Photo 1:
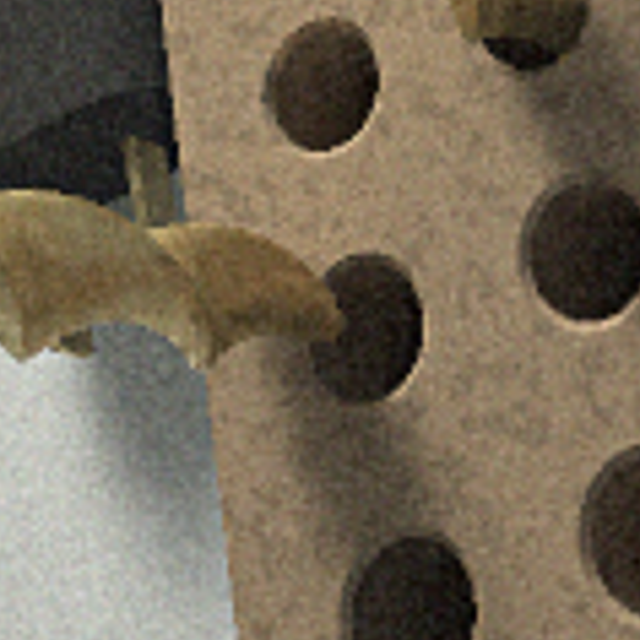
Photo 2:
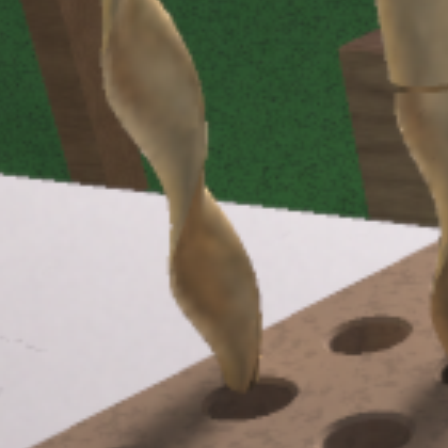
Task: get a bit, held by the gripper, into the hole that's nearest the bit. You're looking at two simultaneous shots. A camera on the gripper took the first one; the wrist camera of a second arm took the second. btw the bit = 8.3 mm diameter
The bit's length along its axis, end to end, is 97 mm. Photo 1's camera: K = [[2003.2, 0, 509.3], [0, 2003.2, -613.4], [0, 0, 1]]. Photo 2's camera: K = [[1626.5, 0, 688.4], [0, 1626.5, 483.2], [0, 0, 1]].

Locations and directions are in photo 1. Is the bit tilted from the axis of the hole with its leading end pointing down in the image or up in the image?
up

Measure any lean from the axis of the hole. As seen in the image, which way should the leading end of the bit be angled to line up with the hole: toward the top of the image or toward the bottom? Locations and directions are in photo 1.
bottom

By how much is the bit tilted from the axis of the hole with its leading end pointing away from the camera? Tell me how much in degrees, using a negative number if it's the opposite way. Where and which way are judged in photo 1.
+7

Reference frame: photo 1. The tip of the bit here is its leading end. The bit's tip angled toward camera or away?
away

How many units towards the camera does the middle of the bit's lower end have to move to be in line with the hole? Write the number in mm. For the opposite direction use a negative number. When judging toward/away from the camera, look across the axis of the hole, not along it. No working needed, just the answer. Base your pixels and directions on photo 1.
+5.4

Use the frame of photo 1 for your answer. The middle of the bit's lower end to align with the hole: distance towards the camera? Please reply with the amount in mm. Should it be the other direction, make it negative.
+5.4
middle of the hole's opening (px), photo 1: (361, 331)
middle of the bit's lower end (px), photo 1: (290, 306)
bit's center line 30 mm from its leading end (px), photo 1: (62, 279)
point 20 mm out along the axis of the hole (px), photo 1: (202, 284)
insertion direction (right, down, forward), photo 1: [0.41, 0.50, 0.77]
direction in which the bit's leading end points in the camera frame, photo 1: [0.32, 0.43, 0.84]
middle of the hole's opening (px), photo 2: (250, 398)
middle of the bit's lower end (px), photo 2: (241, 371)
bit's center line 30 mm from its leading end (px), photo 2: (156, 99)
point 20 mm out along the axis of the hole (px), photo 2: (204, 209)
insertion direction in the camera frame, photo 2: [0.08, 0.86, 0.50]
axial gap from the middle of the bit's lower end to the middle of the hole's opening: 0.6 mm
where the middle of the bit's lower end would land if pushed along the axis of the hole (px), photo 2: (242, 377)
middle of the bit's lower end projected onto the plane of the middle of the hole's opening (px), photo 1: (295, 307)
